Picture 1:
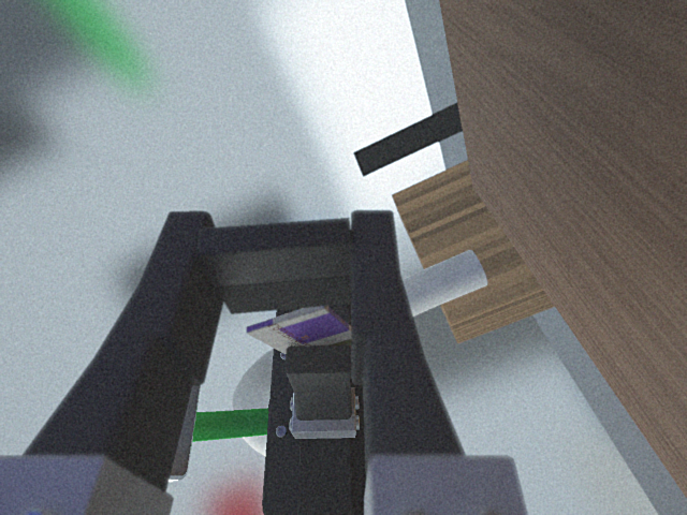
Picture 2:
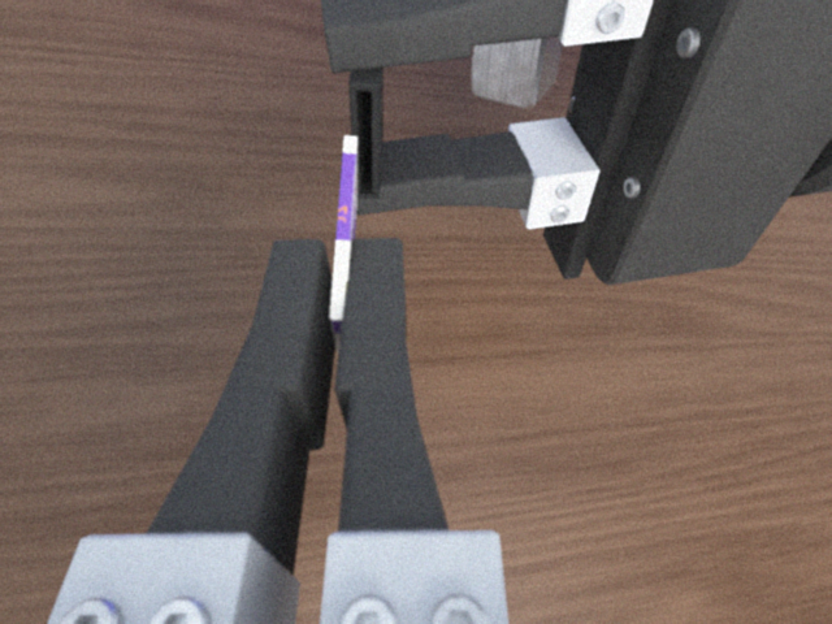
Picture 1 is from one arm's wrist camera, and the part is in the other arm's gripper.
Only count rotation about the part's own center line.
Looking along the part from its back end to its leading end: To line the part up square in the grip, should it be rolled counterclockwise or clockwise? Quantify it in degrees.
counterclockwise, 8°

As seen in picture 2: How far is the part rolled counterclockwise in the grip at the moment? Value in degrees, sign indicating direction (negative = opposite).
-8
